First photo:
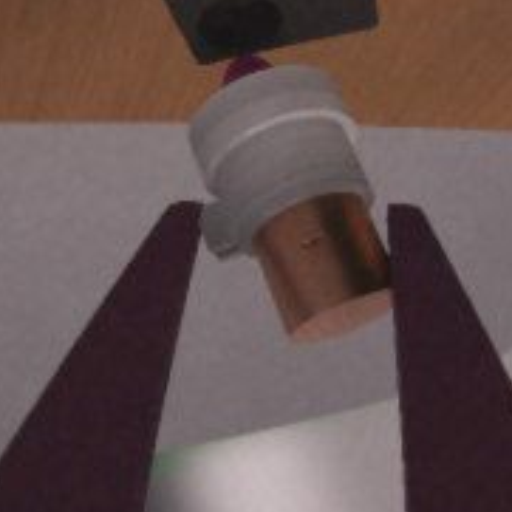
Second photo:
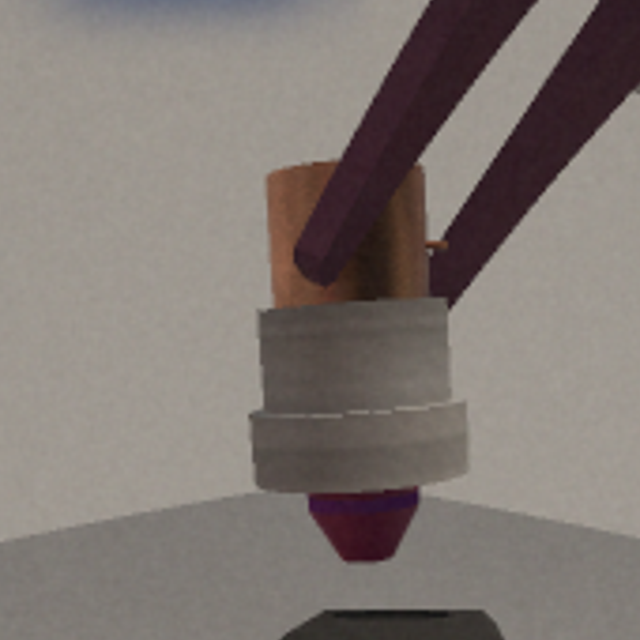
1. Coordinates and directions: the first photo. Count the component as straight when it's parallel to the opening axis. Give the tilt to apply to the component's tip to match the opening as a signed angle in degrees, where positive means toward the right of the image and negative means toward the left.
+12.7°
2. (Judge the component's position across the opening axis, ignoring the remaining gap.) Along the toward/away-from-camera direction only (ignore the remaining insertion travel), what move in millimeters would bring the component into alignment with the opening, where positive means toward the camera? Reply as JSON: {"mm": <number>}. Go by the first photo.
{"mm": 3.6}
